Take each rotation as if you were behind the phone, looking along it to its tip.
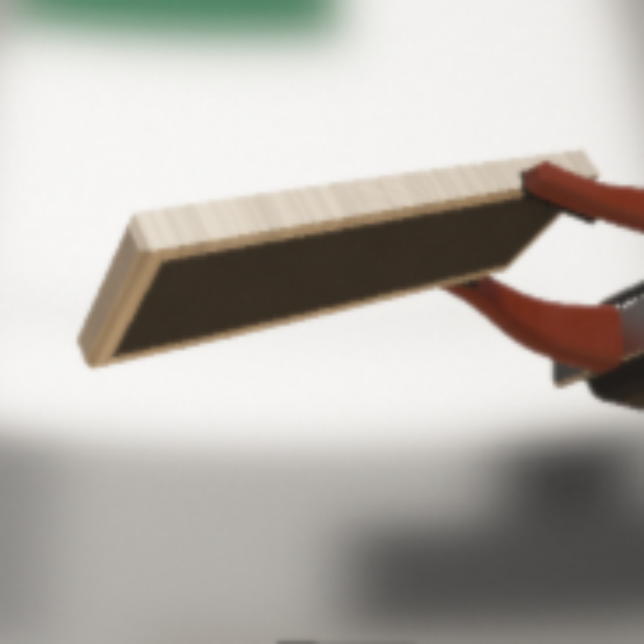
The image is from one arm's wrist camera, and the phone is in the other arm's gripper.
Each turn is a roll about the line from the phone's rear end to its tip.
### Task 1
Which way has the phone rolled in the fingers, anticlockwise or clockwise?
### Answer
clockwise
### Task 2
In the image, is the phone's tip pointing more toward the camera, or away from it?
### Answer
toward
